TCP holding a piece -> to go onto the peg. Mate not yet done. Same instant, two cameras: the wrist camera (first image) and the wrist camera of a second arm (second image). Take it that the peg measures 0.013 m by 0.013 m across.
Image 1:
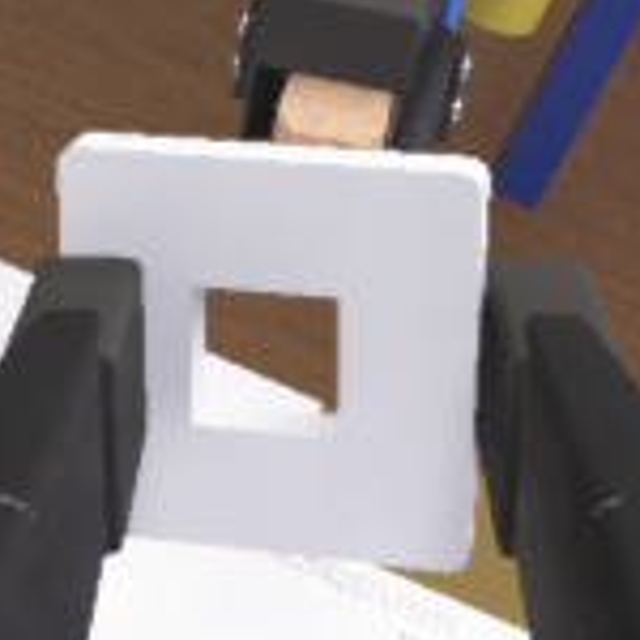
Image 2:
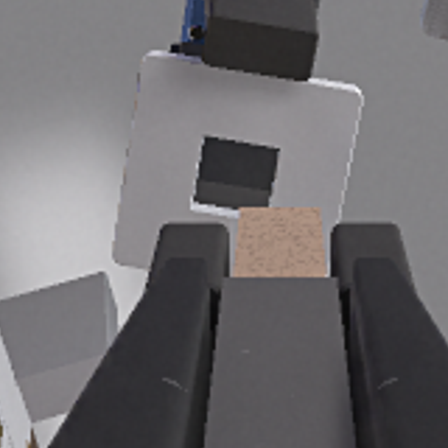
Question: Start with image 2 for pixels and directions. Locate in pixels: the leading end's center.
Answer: (235, 179)
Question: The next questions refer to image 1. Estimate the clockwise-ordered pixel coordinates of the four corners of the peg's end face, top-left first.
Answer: (290, 131), (365, 146), (350, 217), (277, 202)
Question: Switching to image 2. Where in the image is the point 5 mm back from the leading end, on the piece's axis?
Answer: (236, 172)
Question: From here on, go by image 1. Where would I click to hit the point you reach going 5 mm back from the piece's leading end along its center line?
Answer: (265, 362)
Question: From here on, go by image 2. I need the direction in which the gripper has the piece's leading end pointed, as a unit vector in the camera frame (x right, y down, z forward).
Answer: [-0.01, 0.22, -0.98]
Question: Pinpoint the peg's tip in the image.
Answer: (280, 239)
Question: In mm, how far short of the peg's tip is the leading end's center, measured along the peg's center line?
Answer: 29 mm
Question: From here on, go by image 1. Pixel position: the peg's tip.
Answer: (320, 174)
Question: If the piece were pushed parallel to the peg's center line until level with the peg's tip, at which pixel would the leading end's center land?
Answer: (304, 240)
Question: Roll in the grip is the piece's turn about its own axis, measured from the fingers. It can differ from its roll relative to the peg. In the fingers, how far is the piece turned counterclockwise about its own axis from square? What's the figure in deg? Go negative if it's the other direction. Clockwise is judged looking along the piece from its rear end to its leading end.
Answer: 0
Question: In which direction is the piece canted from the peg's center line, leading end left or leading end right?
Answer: Right
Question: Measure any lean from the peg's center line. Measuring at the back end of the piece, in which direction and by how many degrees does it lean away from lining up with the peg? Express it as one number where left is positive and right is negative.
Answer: +6°
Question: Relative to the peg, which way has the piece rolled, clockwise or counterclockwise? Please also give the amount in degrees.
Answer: Counterclockwise, 10 degrees
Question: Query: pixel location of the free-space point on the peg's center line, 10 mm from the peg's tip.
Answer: (312, 203)
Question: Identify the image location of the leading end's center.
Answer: (276, 342)
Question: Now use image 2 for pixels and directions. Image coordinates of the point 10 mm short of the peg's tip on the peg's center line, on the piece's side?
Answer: (280, 216)
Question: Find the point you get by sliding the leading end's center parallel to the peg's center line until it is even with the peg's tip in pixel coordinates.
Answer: (228, 241)
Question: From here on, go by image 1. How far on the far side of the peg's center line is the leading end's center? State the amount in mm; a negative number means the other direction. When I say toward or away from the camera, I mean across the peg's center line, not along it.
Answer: +9
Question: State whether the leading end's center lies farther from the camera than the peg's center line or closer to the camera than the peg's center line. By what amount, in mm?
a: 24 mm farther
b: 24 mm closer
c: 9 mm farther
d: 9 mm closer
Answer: c
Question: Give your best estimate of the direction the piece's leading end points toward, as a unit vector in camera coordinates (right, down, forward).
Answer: [0.18, -0.26, 0.95]
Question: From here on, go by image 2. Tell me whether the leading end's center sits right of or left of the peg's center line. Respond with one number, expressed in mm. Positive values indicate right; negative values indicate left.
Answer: -9
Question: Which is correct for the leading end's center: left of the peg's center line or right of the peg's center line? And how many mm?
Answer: Left, 9 mm
